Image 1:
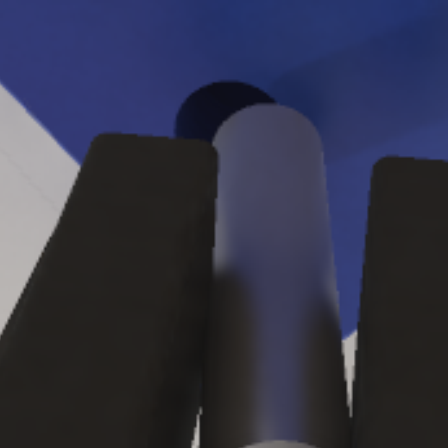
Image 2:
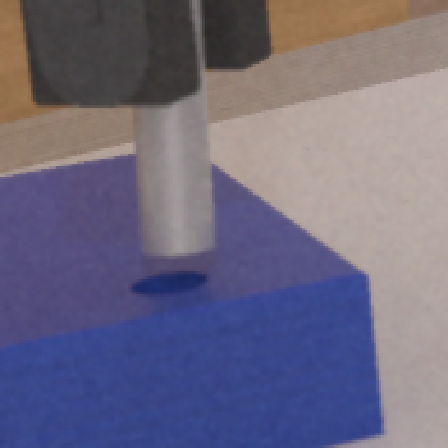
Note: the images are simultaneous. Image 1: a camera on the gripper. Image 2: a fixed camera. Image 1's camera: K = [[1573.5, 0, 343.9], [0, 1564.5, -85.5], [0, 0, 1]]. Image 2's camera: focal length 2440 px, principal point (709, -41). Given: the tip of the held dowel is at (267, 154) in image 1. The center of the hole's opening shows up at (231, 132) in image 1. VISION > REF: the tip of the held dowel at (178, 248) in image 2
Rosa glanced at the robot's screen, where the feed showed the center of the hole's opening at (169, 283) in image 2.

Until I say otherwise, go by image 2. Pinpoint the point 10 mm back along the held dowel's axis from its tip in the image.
(172, 143)

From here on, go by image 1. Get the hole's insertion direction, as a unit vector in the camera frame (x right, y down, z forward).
[0.04, -0.32, 0.95]

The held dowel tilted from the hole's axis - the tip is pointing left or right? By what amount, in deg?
left, 6 degrees

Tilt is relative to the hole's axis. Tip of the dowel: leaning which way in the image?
Left

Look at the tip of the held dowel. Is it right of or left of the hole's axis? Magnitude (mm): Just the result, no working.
right, 2.5 mm

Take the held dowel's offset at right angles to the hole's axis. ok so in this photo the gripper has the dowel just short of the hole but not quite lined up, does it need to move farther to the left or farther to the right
farther to the left

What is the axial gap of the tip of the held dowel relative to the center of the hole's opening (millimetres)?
2.6 mm

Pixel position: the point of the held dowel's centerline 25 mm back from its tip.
(274, 403)

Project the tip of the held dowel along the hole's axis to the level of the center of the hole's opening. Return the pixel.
(270, 134)

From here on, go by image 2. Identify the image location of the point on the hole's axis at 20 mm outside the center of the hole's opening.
(145, 76)

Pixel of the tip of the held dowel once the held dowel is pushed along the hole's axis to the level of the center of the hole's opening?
(181, 275)

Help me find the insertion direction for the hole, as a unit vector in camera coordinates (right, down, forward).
[0.07, 0.98, 0.17]

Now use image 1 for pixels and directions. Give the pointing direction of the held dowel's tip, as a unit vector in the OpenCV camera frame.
[-0.06, -0.33, 0.94]
